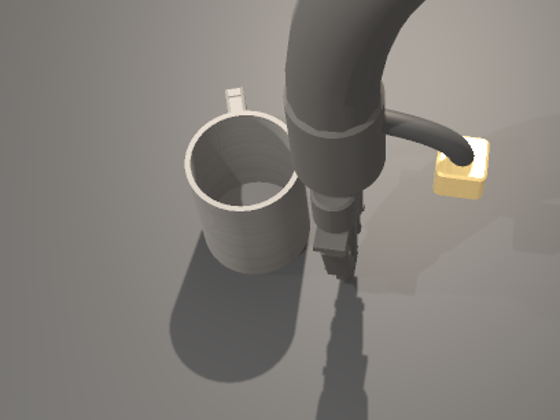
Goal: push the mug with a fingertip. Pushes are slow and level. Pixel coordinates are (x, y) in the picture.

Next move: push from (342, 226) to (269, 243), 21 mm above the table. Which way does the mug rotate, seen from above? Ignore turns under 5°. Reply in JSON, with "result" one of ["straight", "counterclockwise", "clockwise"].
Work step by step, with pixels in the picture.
In the picture, it goes mostly left.
The center of mass is at (250, 191). Projected to the push's height, it's at (253, 204).
The push's line passes below the center of mass.
Pushing left, below the center of mass, turns it clockwise.
Answer: {"result": "clockwise"}
